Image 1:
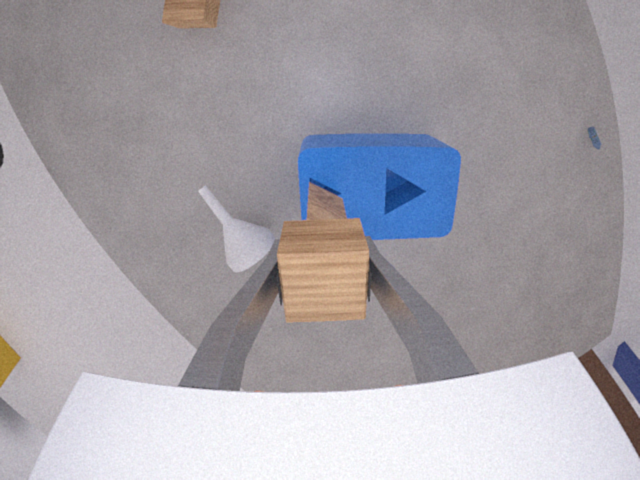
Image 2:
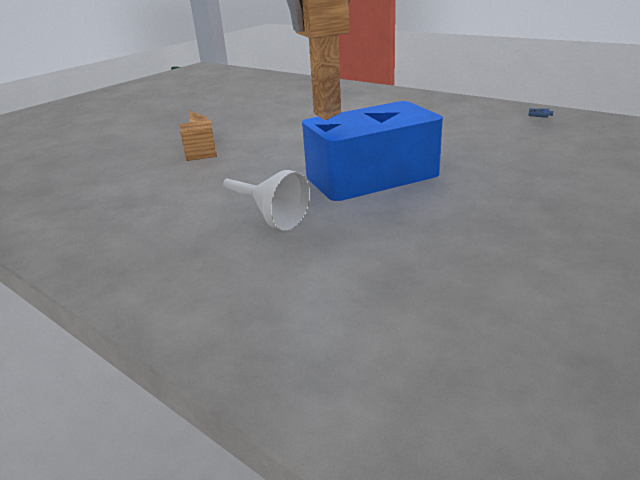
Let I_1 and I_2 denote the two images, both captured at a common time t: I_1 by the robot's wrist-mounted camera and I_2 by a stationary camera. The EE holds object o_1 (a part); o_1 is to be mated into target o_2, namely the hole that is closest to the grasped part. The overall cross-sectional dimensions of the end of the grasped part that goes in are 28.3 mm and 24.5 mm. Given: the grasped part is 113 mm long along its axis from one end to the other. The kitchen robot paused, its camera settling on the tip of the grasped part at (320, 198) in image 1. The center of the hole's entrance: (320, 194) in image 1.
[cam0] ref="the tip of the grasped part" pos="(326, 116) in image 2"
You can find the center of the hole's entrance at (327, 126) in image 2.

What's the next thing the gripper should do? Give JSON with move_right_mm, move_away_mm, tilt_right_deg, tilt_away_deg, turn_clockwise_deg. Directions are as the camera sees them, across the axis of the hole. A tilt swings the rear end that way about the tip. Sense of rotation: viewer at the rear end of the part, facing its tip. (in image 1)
{"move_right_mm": 0.0, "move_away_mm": 0.0, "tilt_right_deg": 0, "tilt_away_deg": 0, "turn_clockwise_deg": 0}
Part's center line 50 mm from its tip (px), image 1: (322, 227)
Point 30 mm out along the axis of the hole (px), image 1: (321, 208)
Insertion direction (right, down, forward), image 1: [-0.03, -0.46, 0.89]
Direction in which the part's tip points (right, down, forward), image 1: [-0.03, -0.46, 0.89]
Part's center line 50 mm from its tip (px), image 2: (323, 65)
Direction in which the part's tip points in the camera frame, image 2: [0.06, 0.86, 0.50]
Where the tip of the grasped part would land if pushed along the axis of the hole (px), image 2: (327, 126)
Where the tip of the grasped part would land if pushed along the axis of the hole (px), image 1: (320, 194)
